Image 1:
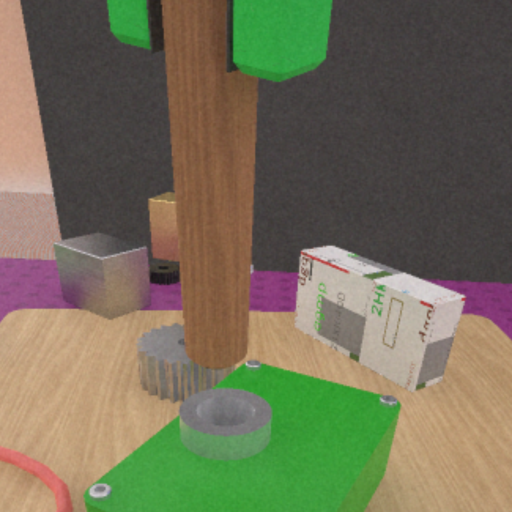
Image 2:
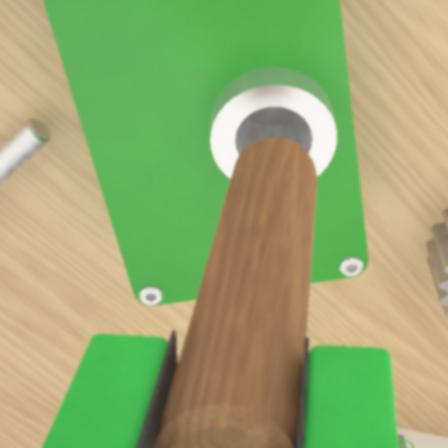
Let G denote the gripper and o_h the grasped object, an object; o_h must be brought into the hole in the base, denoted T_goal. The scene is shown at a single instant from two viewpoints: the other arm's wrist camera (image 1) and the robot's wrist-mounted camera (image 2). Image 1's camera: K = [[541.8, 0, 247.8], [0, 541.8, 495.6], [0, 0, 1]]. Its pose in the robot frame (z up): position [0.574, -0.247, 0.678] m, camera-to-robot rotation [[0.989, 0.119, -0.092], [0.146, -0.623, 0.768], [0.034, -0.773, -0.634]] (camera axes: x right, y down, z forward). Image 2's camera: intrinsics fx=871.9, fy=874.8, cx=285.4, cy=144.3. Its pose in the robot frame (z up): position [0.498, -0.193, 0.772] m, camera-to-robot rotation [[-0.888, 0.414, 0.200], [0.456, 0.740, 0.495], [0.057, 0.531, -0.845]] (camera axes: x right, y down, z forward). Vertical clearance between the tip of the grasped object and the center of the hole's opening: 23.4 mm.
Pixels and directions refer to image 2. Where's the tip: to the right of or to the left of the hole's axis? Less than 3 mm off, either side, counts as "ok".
ok

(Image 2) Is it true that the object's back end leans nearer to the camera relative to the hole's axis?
yes

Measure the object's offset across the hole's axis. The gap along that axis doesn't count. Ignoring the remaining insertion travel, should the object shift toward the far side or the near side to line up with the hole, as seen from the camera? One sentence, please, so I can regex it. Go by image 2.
It should shift toward the far side.

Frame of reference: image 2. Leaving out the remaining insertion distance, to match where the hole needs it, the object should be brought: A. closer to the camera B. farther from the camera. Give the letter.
B

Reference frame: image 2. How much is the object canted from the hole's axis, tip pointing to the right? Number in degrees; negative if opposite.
6.1
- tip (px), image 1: (216, 353)
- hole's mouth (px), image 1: (225, 410)
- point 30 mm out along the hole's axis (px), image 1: (226, 327)
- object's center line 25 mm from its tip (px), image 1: (215, 279)
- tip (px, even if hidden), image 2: (275, 172)
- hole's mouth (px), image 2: (273, 140)
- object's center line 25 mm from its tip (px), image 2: (266, 222)
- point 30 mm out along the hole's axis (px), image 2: (279, 209)
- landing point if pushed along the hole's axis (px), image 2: (271, 121)
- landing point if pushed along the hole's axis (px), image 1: (216, 417)
